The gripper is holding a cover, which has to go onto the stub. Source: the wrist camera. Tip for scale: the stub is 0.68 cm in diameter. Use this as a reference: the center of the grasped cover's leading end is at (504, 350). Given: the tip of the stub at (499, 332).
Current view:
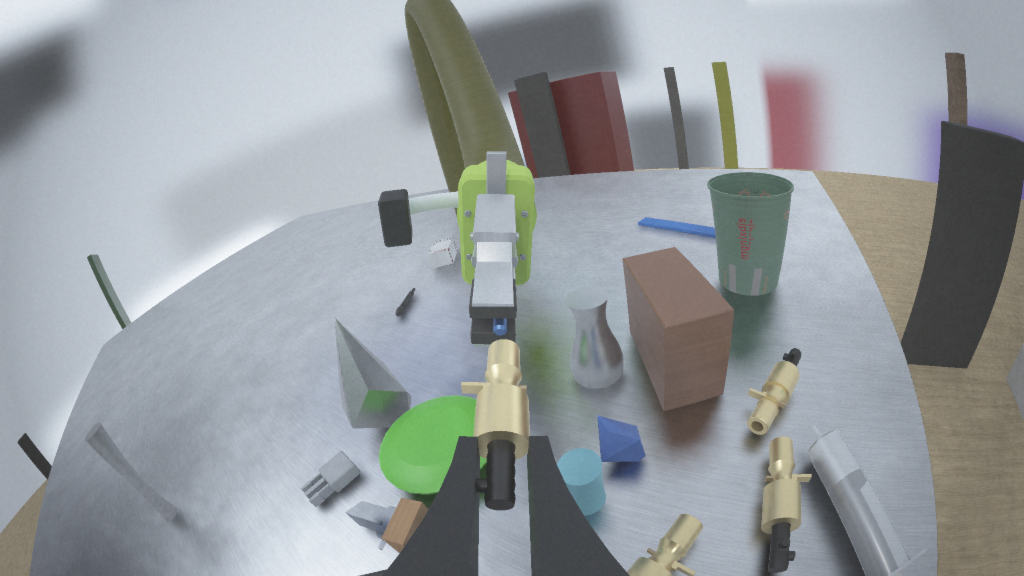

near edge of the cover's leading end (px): (504, 338)
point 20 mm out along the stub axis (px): (499, 362)
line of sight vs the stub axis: 40.4°
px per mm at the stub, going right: 2.1
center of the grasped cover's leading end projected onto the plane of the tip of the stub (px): (503, 311)

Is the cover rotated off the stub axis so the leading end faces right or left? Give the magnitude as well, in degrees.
1.5° right

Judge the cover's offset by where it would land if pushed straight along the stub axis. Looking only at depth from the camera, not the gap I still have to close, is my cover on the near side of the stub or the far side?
It's on the near side.

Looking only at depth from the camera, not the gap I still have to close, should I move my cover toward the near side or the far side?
Toward the far side.
